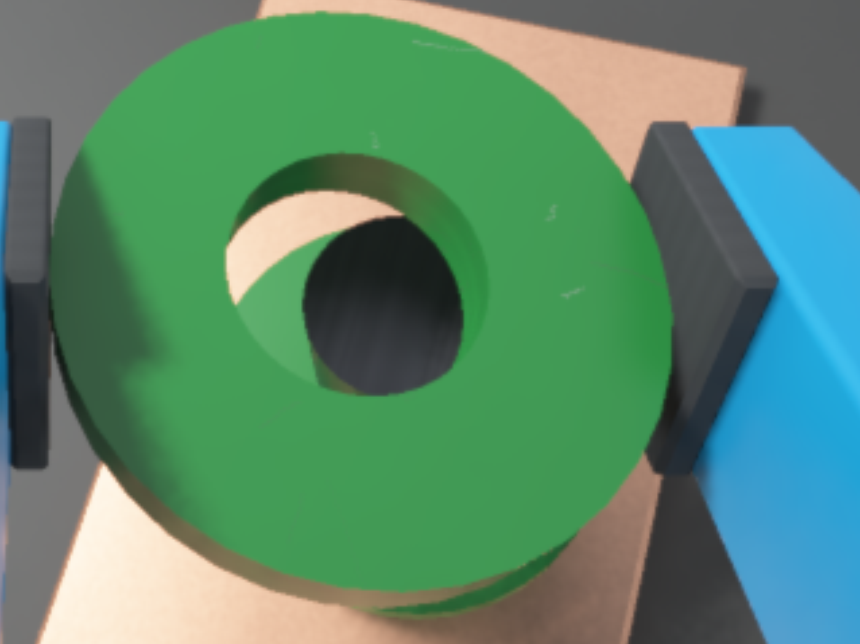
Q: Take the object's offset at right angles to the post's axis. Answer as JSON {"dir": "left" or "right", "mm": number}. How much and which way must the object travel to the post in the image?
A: {"dir": "right", "mm": 4.1}
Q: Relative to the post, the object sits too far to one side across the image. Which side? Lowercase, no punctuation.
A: left
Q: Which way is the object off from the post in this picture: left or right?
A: left
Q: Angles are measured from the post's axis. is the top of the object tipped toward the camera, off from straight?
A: no
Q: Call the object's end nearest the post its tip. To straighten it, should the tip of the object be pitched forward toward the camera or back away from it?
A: The tip should be pitched back away from the camera.
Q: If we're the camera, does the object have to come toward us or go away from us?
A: away from us
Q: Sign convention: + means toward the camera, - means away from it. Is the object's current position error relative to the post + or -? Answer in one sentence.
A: The error is +.
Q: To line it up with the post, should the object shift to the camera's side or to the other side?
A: the other side
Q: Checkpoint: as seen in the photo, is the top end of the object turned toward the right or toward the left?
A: right
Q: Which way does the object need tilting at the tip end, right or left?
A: Right
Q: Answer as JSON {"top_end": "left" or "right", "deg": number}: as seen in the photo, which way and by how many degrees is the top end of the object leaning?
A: {"top_end": "right", "deg": 13}
